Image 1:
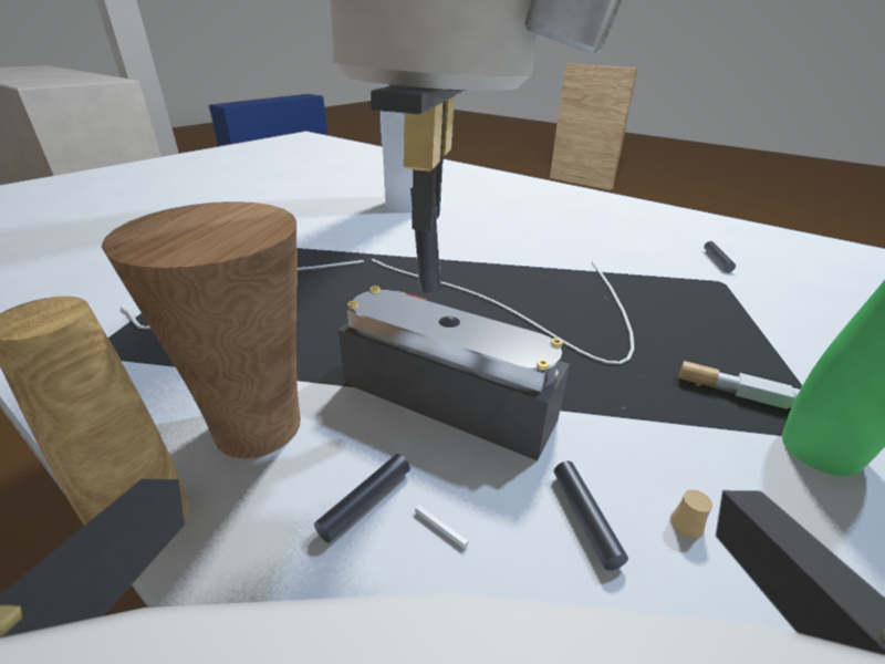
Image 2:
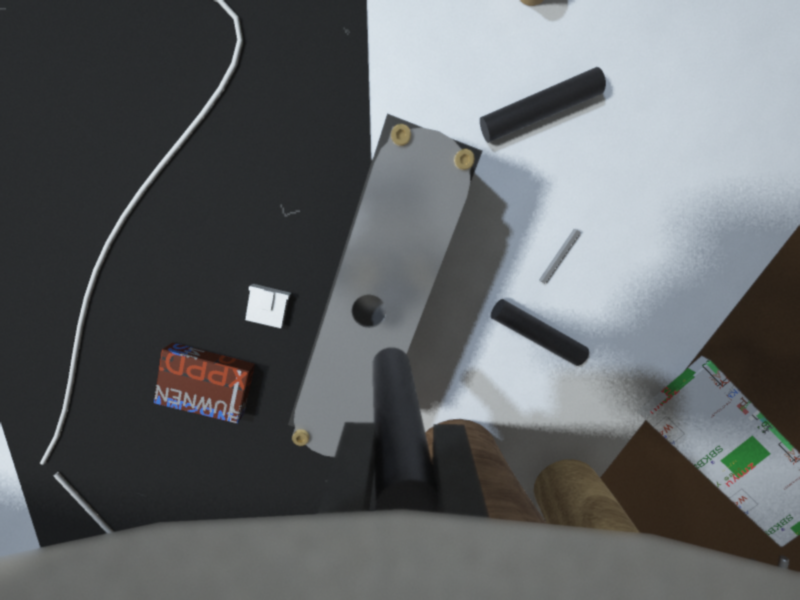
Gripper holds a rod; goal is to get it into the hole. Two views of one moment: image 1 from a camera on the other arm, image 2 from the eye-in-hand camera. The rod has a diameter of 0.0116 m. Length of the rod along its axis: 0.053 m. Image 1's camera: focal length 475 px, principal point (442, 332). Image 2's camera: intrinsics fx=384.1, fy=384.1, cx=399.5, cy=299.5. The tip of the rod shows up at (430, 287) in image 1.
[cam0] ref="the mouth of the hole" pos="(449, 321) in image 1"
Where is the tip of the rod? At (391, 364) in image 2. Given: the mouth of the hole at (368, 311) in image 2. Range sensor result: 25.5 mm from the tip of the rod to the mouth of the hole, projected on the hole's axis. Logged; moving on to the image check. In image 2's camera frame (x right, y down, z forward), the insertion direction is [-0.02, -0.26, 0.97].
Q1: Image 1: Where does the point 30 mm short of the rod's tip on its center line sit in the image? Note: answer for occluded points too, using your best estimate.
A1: (426, 234)
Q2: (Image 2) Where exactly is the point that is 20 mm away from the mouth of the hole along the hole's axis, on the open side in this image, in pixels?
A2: (365, 329)
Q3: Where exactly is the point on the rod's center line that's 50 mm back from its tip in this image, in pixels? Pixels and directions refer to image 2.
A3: (406, 492)
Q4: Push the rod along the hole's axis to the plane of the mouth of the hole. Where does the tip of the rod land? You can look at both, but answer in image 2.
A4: (391, 335)
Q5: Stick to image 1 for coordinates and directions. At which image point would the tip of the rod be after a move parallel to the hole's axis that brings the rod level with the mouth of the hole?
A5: (430, 327)
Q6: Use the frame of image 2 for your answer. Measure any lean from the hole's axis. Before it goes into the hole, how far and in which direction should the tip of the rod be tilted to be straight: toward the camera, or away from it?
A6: 3.1° away from the camera
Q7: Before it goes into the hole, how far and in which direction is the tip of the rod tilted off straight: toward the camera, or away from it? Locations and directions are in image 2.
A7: 3.1° toward the camera
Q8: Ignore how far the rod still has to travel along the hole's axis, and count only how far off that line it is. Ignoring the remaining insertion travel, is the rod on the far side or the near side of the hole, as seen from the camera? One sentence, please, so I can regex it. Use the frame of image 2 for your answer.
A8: It is on the far side.
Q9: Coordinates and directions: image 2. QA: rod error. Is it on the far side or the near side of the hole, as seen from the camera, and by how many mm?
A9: Far side, 8.6 mm
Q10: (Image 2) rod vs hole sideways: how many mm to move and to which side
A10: 9.0 mm, left
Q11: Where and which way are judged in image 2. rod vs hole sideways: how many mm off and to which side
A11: 9.0 mm, right
